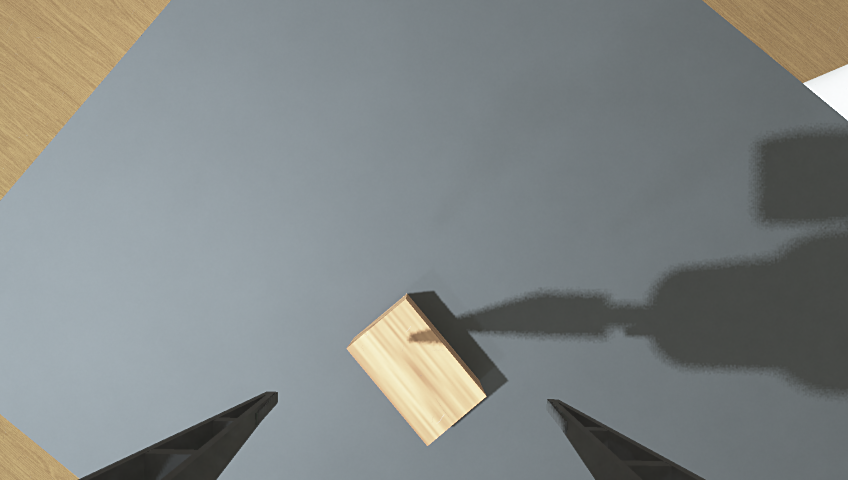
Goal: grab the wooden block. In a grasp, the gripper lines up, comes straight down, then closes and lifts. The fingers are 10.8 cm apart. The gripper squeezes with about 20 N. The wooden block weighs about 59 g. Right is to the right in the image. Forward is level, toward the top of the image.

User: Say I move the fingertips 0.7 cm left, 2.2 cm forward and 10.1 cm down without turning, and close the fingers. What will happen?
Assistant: It slips out as the fingers close.

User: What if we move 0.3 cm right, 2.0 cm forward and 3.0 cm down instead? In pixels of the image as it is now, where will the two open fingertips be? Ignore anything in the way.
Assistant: (306, 330) and (530, 336)

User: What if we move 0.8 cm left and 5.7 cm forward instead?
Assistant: (258, 255) and (525, 264)

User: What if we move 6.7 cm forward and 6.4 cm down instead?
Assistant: (320, 234) and (508, 241)

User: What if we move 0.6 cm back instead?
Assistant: (278, 412) and (546, 419)
